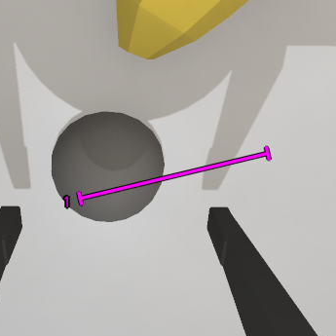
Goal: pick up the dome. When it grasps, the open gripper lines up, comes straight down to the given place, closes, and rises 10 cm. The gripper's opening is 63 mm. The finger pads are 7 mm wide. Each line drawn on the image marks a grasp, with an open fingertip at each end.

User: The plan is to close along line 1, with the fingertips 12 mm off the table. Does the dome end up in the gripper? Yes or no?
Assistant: No
